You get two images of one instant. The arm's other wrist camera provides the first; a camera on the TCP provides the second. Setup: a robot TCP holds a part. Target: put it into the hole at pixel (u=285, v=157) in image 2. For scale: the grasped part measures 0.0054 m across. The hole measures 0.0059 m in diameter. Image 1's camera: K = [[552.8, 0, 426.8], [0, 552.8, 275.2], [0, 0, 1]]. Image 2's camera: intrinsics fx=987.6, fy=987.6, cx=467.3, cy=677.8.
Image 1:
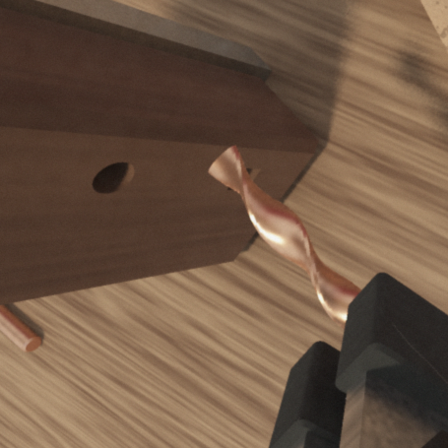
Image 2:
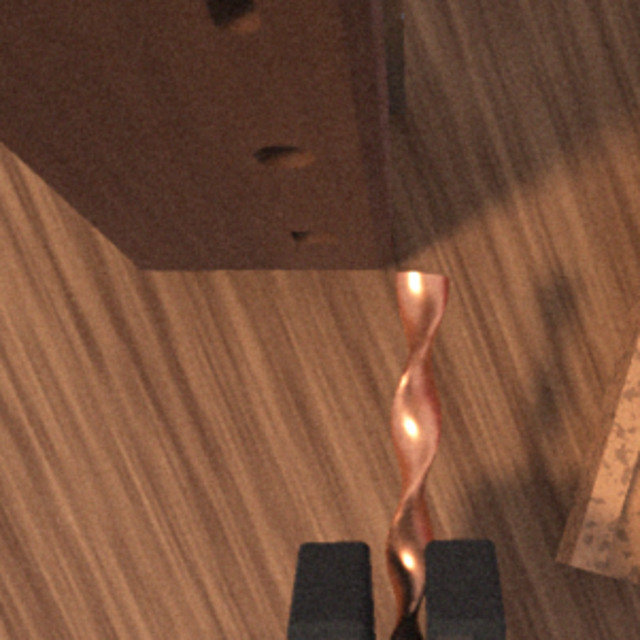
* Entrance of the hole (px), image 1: (113, 178)
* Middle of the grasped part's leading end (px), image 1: (222, 159)
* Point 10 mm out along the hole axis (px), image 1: (157, 229)
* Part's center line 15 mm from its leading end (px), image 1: (295, 244)
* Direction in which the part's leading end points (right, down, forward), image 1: [-0.65, -0.75, 0.04]
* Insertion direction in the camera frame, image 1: [-0.67, -0.72, 0.15]
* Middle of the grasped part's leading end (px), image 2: (423, 275)
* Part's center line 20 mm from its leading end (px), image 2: (413, 478)
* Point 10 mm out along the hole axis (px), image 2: (290, 268)
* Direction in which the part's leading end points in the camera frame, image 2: [0.06, -0.97, -0.24]
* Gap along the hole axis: 9.9 mm
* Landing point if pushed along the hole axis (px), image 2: (420, 169)
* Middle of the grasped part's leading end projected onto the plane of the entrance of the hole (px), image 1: (176, 108)
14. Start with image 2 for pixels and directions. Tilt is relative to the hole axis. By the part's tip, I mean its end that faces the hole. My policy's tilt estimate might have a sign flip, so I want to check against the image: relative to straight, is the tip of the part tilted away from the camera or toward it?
The tip is tilted toward the camera.
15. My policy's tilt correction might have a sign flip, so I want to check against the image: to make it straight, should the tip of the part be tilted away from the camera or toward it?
The tip should be tilted away from the camera.
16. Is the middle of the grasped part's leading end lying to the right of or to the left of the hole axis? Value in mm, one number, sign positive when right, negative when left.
13.0
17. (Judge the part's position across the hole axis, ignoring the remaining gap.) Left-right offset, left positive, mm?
-13.0 mm
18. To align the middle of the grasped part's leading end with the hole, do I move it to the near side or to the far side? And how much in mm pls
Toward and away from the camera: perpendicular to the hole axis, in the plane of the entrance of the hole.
2.7 mm to the near side
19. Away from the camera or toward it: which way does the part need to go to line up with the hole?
toward
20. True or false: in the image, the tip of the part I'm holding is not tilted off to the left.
True
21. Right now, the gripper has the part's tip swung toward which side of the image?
Right
